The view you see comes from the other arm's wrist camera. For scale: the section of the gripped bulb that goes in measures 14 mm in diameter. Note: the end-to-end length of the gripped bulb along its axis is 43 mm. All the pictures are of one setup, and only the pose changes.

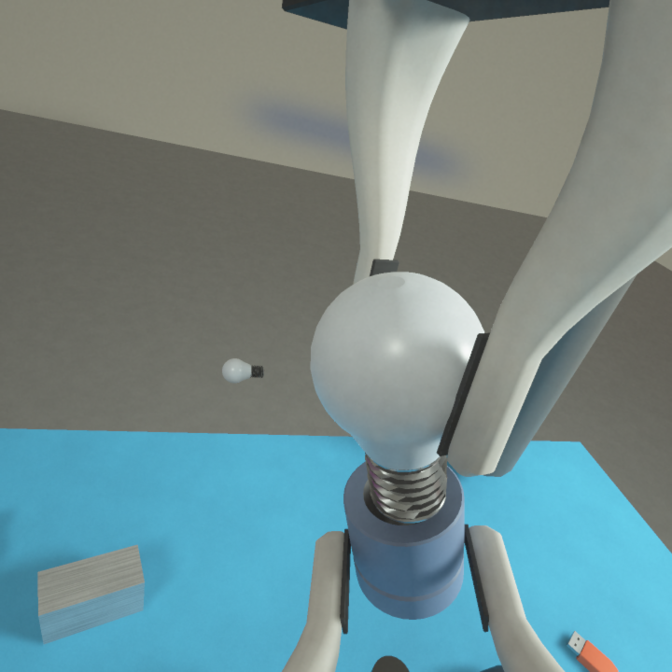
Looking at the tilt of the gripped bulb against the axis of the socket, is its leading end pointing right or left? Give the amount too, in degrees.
0°
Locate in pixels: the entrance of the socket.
(402,492)
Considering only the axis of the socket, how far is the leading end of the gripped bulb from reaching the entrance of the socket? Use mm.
2.8 mm

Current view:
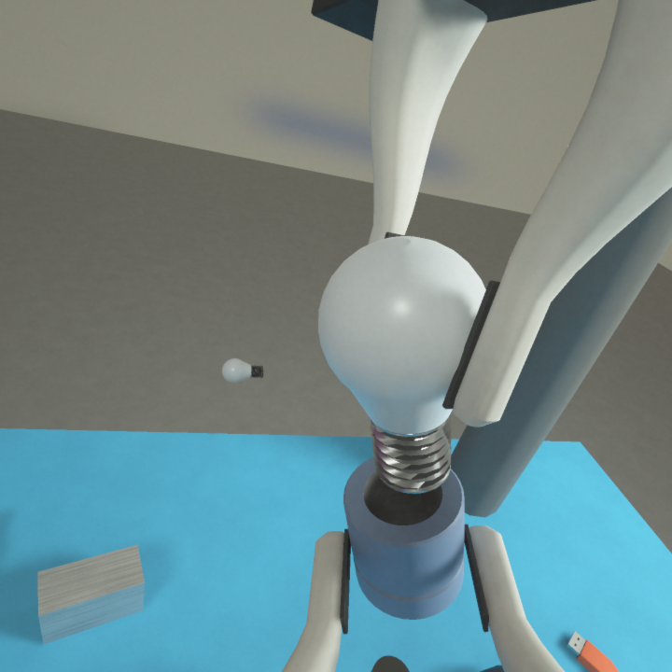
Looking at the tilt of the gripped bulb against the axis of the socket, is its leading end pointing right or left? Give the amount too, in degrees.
0°
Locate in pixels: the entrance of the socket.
(402,492)
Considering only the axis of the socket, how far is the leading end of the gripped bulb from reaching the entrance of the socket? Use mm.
6.4 mm
